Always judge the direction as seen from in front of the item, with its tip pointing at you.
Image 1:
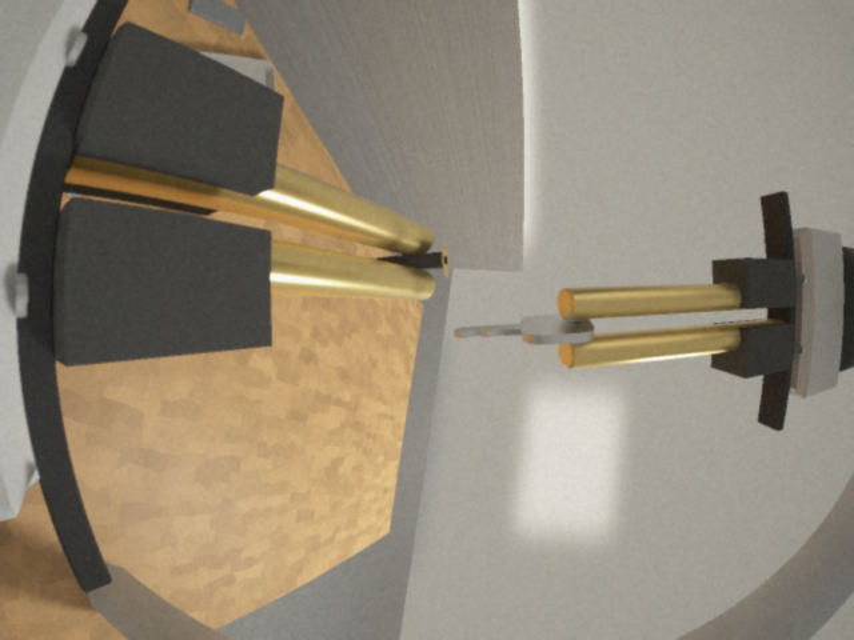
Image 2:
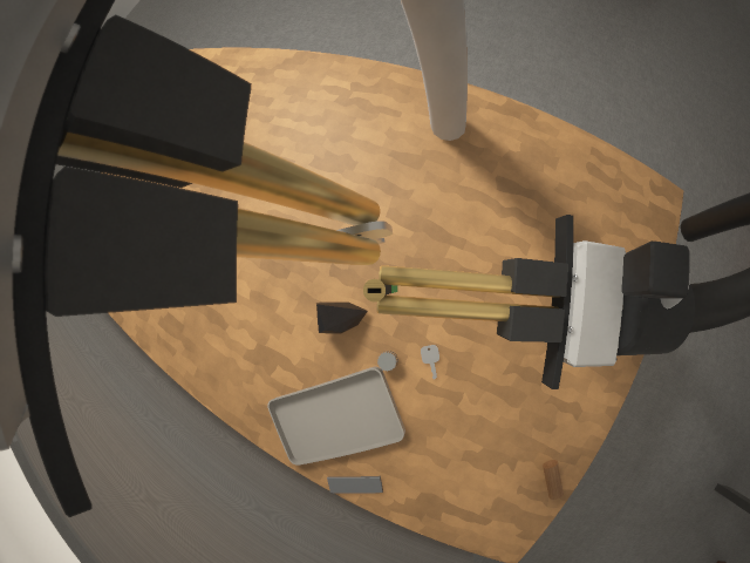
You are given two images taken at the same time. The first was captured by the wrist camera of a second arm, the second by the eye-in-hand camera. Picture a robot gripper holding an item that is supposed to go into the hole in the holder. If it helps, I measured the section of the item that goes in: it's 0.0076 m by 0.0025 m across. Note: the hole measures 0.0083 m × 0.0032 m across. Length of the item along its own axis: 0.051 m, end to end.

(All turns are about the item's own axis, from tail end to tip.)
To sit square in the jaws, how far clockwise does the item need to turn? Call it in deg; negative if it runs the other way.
-10
